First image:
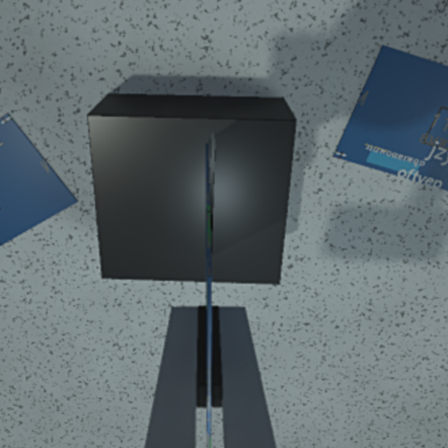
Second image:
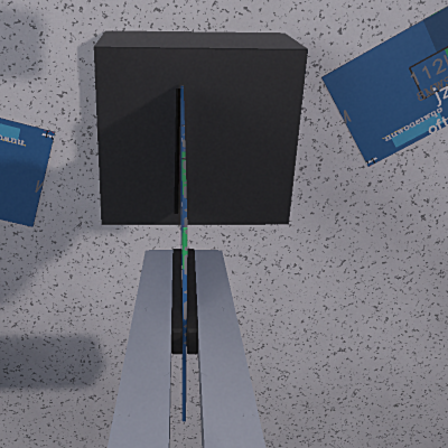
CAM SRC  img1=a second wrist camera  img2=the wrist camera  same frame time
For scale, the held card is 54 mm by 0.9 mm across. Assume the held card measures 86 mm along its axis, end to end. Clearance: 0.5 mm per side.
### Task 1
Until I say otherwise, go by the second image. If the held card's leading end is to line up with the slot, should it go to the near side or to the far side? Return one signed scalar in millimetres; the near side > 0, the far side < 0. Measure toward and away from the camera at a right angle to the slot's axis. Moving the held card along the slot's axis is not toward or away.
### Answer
-3
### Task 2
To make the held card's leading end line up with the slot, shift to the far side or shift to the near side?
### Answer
far side
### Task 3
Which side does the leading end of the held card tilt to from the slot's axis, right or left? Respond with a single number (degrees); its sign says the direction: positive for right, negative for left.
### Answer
2
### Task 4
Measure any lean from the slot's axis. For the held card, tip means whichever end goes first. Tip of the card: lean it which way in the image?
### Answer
Left
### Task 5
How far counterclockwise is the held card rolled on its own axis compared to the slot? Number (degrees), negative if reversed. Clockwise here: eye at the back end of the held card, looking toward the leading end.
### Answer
1
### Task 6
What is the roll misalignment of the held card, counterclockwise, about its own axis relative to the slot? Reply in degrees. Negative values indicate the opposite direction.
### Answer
1
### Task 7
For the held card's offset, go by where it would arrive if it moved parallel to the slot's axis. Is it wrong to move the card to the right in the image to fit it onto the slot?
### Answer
Yes
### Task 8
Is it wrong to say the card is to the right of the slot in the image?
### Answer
No
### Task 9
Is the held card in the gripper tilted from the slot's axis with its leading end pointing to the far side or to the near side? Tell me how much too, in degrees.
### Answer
near side, 2°
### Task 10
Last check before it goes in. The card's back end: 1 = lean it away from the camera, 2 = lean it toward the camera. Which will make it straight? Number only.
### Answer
2
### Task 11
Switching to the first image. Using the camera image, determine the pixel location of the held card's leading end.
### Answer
x=206, y=206
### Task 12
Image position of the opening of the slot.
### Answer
x=211, y=196
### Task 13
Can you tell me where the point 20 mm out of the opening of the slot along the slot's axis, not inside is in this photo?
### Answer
x=210, y=221
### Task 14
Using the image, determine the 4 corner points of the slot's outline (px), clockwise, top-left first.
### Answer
x=210, y=133, x=215, y=133, x=212, y=252, x=207, y=252
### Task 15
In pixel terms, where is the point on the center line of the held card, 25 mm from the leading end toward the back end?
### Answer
x=207, y=238
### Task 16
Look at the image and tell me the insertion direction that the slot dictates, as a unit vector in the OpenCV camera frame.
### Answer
[0.03, -0.38, 0.92]
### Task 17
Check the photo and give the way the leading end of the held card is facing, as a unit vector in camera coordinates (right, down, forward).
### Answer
[0.00, -0.35, 0.94]
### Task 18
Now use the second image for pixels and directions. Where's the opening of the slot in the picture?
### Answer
x=177, y=154
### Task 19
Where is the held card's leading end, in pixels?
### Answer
x=182, y=151
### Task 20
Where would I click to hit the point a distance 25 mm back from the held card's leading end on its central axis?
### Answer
x=182, y=184
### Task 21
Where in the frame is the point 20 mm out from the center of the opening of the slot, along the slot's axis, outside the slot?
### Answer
x=178, y=178
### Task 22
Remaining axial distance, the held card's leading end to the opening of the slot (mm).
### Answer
3 mm
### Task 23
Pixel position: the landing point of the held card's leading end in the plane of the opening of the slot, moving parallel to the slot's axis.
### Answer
x=181, y=147
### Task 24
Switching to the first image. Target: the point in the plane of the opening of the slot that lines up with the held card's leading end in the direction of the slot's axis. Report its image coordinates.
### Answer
x=207, y=202
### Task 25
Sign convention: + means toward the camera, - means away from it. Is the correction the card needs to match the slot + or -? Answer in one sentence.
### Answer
The correction is +.
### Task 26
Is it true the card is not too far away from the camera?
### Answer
No
